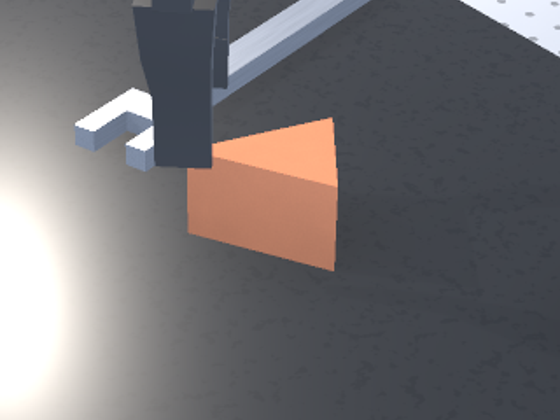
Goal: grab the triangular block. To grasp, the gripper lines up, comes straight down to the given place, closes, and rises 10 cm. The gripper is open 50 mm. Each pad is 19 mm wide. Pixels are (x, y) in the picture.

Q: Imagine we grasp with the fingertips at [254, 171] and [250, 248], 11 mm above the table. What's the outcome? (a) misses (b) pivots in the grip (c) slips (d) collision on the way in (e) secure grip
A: e
